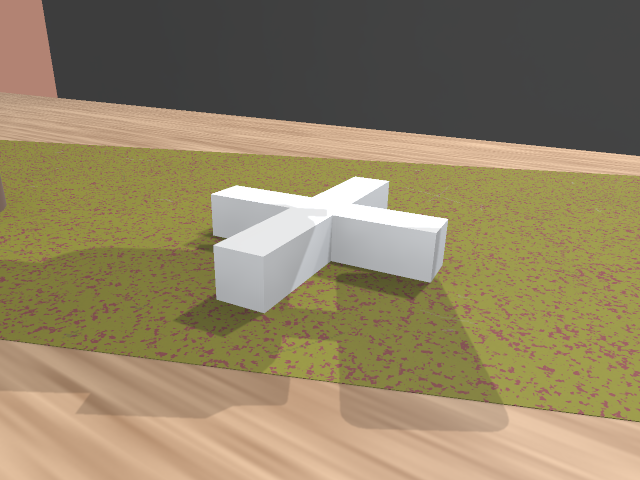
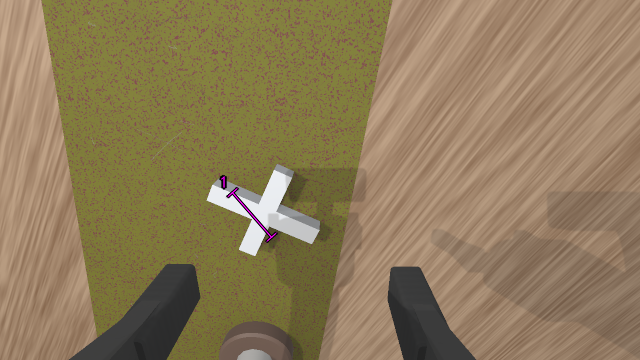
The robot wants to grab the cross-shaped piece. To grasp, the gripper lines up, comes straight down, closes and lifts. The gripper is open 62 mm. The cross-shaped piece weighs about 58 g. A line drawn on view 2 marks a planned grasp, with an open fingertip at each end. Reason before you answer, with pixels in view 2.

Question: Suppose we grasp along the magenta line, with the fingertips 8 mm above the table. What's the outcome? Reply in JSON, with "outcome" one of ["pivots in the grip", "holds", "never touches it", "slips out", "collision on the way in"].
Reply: Open fingertips: (232, 192) and (271, 237)
Way in: a finger hits the cross-shaped piece at (223, 189).
Answer: {"outcome": "collision on the way in"}
